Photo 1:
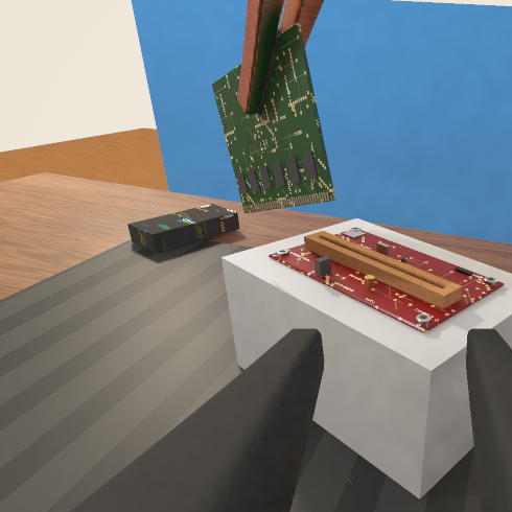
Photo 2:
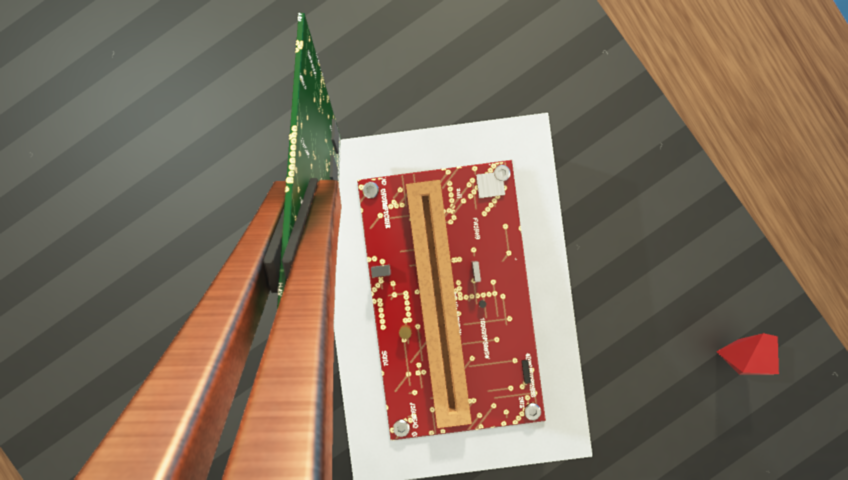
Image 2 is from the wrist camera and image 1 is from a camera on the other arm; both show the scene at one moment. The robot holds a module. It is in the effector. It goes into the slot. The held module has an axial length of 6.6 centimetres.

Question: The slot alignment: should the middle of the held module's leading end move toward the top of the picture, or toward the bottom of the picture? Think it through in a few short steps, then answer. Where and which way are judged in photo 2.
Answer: Leading end at [334, 248], slot at [438, 303]
Gap along the axis ≈ 27.9 mm
Pushed straight in, it lands at [346, 247]
Its miss has a component of 56.7 px toward the top of the picture
Scale that way ≈ 2.42 px/mm
Offset = 56.7 / 2.42 = 23.4 mm
So: down
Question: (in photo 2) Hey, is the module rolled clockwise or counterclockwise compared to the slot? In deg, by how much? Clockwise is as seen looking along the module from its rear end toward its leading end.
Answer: 6 degrees clockwise
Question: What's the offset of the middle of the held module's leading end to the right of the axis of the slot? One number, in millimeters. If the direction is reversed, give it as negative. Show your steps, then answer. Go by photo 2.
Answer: Leading end at [334, 248], slot at [438, 303]
Gap along the axis ≈ 27.9 mm
Pushed straight in, it lands at [346, 247]
Its miss has a component of 92.4 px left
Scale that way ≈ 2.42 px/mm
Offset = 92.4 / 2.42 = 38.2 mm
So: -38.2
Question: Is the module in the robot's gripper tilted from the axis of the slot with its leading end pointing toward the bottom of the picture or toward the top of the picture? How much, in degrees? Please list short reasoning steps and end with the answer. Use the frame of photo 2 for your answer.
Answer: Leading end at [334, 248]
50 mm back along its center line: [305, 191]
If it were straight, that would be at [302, 252]
The difference has a component of 60.8 px toward the top of the picture
At about 3.8 px/mm, that's 60.8 / 3.8 = 16.0 mm
Its rear end leans asin(16.0 / 50) = 19° that way, so its leading end points toward the bottom of the picture
So: 19 degrees down
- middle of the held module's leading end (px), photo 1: [283, 207]
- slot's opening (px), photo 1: [376, 259]
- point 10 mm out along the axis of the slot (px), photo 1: [376, 241]
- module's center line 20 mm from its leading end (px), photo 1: [273, 164]
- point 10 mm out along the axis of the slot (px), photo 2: [439, 307]
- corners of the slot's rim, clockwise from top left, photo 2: [421, 198], [428, 197], [455, 409], [449, 410]
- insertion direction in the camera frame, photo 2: [0.01, 0.00, 1.00]
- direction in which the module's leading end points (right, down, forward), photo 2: [0.01, 0.32, 0.95]
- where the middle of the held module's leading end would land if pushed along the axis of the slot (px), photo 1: [288, 261]
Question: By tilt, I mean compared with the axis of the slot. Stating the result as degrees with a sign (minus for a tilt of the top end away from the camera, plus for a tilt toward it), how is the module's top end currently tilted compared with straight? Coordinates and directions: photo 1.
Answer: -16°
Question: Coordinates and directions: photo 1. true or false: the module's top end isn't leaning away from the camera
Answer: false
